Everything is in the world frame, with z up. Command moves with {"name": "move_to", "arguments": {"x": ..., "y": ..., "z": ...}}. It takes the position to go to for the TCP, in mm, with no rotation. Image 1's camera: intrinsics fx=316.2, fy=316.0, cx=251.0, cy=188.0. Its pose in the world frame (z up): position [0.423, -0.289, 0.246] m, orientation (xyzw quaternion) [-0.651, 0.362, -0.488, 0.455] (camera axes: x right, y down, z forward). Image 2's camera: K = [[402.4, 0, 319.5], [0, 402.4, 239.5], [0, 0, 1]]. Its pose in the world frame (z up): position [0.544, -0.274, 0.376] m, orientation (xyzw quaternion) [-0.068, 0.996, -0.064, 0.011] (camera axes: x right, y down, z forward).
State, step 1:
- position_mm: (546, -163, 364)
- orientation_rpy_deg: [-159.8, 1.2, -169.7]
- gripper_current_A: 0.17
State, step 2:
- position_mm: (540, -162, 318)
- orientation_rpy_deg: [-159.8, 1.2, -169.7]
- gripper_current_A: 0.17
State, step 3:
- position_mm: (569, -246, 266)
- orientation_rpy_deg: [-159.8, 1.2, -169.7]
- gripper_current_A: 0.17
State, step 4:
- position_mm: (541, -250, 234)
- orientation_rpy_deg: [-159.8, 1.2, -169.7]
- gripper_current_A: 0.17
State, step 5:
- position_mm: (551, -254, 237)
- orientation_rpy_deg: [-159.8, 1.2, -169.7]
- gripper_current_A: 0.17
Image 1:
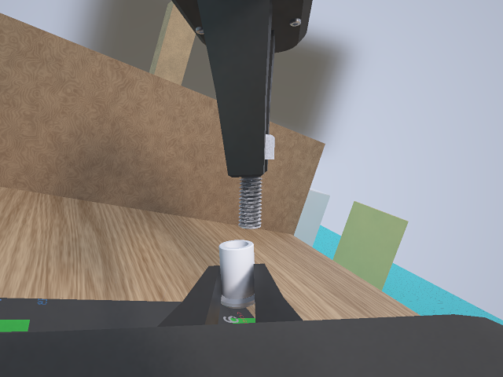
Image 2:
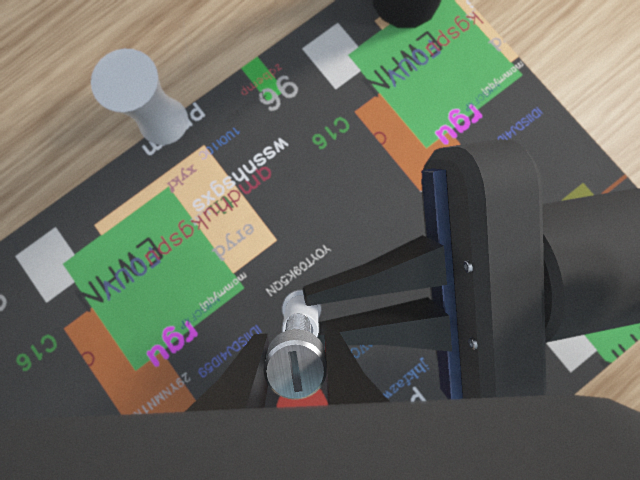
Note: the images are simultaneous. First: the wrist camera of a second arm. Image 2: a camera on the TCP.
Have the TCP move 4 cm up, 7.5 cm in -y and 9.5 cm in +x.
{"name": "move_to", "arguments": {"x": 646, "y": -329, "z": 277}}

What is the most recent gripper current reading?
0.17 A

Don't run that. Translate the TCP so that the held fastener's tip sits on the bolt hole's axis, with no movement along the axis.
{"name": "move_to", "arguments": {"x": 550, "y": -248, "z": 235}}

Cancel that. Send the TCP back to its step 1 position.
{"name": "move_to", "arguments": {"x": 546, "y": -163, "z": 364}}
